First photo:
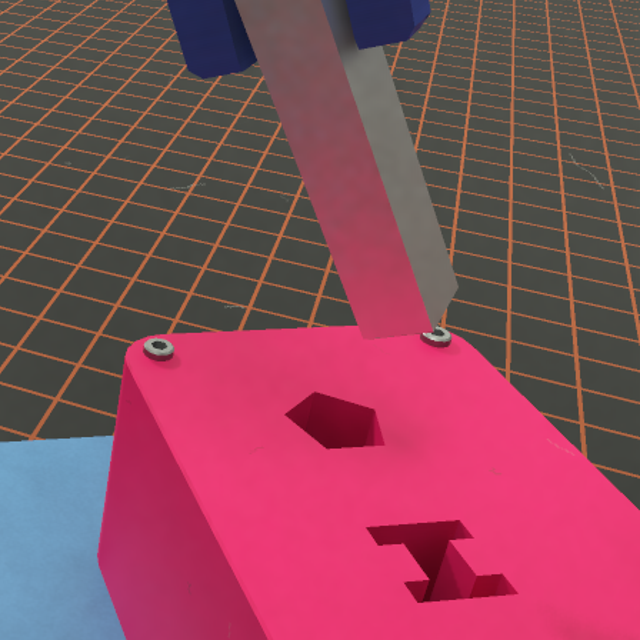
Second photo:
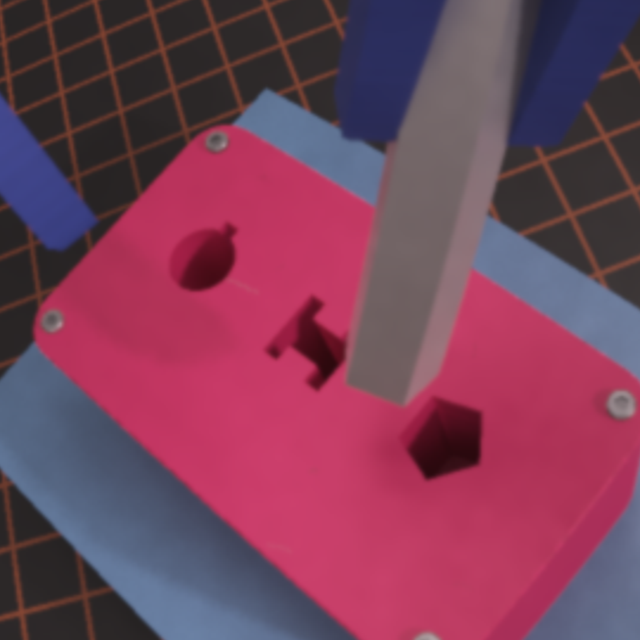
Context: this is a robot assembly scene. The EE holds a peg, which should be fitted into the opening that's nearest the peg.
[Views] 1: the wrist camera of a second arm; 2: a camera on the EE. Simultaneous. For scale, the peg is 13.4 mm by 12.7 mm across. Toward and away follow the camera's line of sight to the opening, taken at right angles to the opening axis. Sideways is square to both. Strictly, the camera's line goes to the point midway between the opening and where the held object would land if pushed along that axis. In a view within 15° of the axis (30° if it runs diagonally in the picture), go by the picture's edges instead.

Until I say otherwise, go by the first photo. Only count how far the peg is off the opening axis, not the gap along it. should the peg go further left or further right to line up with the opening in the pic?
further left
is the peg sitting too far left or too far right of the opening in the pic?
too far right
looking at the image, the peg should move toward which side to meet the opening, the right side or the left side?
the left side
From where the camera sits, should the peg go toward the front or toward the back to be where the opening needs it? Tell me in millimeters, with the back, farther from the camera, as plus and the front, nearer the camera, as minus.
+3.8 mm
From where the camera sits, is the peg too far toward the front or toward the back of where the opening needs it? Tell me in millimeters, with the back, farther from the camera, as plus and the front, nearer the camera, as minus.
-3.8 mm
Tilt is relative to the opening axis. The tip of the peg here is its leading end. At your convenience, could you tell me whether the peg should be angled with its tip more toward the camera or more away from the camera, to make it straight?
Toward
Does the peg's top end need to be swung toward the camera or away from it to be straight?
The top end needs to be swung away from the camera.
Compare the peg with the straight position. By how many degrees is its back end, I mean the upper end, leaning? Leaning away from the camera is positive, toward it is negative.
-16°
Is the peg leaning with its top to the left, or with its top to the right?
Top to the left
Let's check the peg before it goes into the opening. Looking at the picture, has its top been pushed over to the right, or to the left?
Left
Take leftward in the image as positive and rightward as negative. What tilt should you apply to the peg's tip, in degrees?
25°
